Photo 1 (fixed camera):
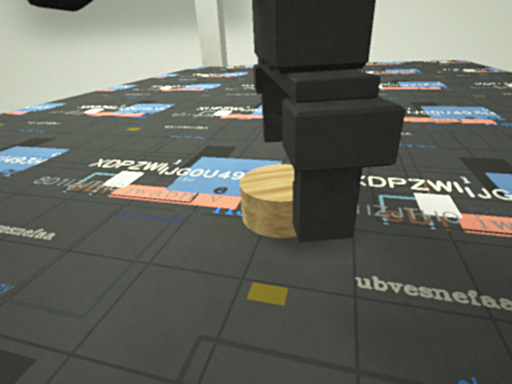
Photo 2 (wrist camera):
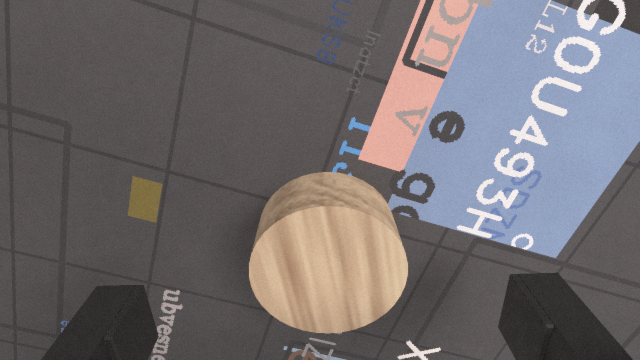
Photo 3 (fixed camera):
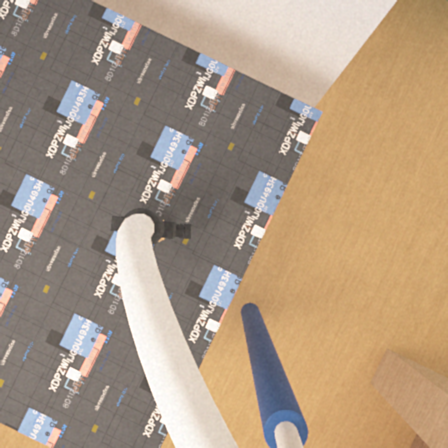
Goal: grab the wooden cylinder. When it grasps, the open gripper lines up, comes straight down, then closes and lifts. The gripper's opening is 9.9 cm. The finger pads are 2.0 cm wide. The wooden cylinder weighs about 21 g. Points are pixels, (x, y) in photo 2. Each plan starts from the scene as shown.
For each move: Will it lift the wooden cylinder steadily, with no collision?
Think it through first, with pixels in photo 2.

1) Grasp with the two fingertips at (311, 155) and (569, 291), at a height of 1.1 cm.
Way in: clear.
The fingers overlap it by 1.1 cm from their tips.
They only catch its edge, so the first finger pushes it aside.
Answer: No.

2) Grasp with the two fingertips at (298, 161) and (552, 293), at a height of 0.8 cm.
Way in: clear.
The fingers overlap it by 1.4 cm from their tips.
They only catch its edge, so the first finger pushes it aside.
Answer: No.
